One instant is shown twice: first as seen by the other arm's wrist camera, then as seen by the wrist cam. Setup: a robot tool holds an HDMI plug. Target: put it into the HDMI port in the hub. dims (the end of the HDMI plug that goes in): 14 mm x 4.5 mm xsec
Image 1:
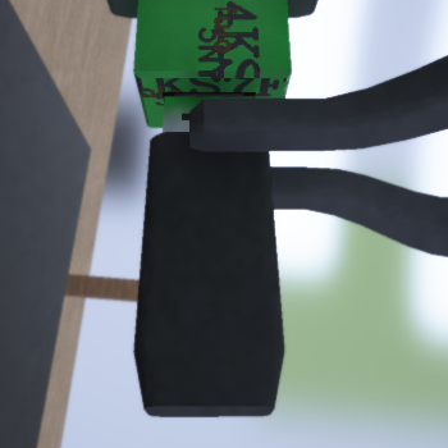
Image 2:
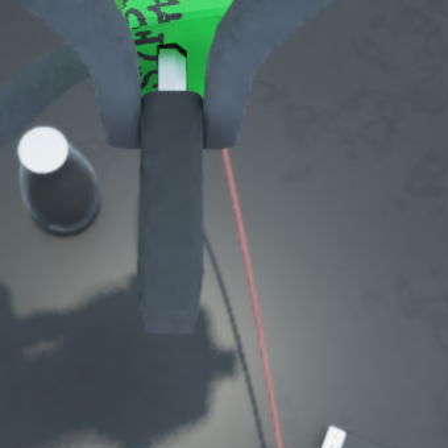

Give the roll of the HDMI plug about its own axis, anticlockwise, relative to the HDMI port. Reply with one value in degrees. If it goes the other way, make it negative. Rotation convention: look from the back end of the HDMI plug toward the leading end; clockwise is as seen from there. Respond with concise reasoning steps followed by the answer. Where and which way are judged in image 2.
Across its leading end, its midline runs from (159, 77) to (185, 77)
Matched to the HDMI port, that would run from (159, 77) to (185, 77)
So it's rolled about 0°
Answer: 0

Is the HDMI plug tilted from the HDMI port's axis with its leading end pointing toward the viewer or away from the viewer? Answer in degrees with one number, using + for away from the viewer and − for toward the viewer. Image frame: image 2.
2

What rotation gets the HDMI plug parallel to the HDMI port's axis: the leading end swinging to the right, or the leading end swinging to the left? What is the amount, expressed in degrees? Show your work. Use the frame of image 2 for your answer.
Leading end at (172, 77)
30 mm back along its center line: (170, 233)
If it were straight, that would be at (203, 231)
The difference has a component of 31.9 px to the left
At about 6.12 px/mm, that's 31.9 / 6.12 = 5.2 mm
Its back end leans asin(5.2 / 30) = 10° that way, so its leading end points to the right
Answer: 10° left

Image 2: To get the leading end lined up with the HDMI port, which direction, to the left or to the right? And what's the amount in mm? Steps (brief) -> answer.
Leading end at (172, 77), HDMI port at (171, 74)
Gap along the axis ≈ 0.7 mm
Pushed straight in, it lands at (171, 74)
Its miss has a component of 0.1 px to the right
Scale that way ≈ 5.65 px/mm
Offset = 0.1 / 5.65 = 0.0 mm
Answer: 0.0 mm
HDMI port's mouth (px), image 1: (209, 100)
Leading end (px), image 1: (209, 104)
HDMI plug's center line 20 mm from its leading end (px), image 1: (209, 214)
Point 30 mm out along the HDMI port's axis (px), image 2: (202, 227)
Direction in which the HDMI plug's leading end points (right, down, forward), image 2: [0.01, -0.97, 0.25]
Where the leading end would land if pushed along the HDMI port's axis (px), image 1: (209, 100)

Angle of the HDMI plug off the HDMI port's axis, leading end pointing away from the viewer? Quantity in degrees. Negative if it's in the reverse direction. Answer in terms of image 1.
10
